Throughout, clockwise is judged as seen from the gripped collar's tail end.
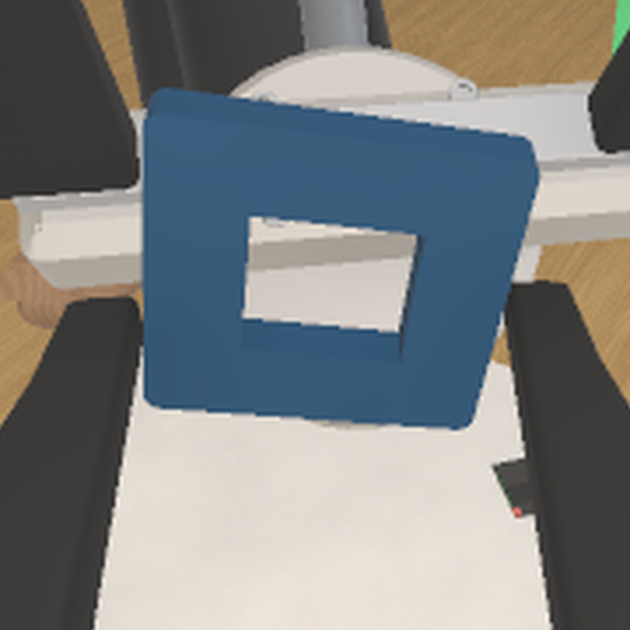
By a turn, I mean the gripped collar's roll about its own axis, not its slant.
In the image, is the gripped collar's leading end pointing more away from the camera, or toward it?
away
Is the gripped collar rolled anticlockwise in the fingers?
no
